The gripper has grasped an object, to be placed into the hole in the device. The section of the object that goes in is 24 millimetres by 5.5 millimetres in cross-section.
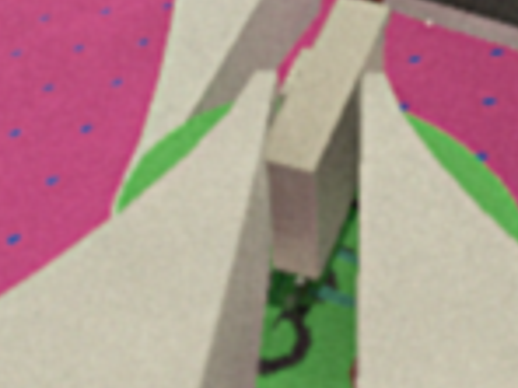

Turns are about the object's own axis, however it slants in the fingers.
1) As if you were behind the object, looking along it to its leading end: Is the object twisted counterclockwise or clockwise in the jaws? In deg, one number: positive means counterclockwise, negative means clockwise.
-18
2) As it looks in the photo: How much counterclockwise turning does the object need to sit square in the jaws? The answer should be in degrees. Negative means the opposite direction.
18
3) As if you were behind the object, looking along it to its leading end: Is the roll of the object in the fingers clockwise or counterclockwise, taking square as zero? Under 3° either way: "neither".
clockwise
